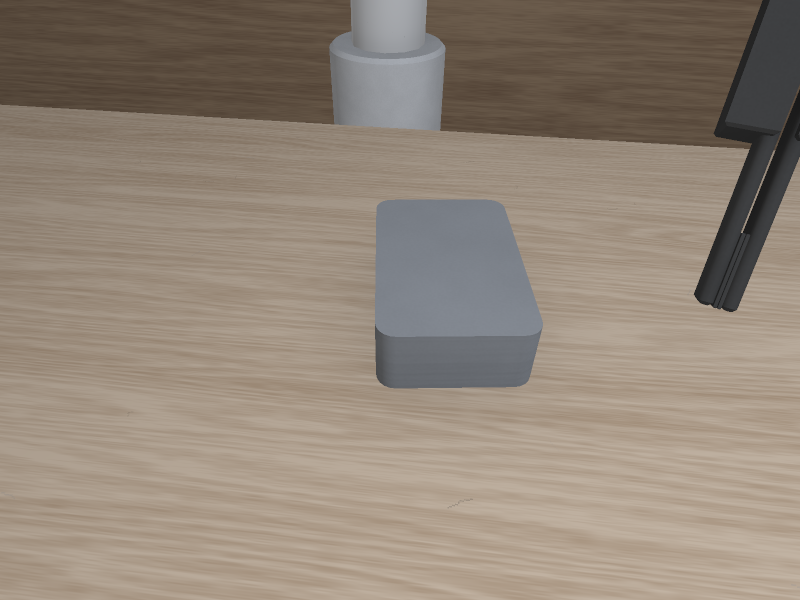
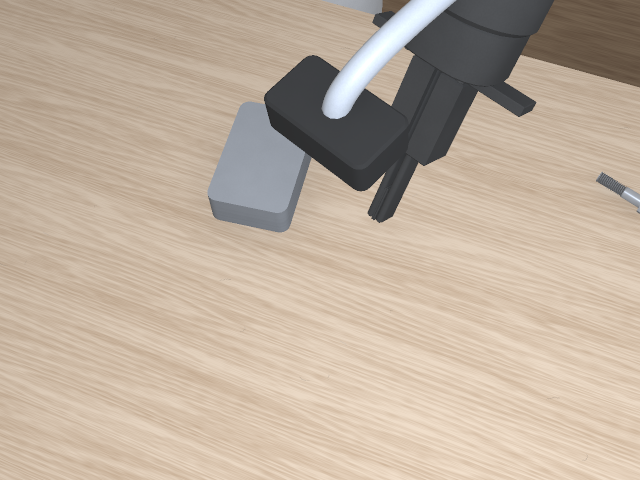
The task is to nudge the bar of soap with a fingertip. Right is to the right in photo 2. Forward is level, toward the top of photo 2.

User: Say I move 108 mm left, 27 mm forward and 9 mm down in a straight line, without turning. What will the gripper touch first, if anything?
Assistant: The bar of soap
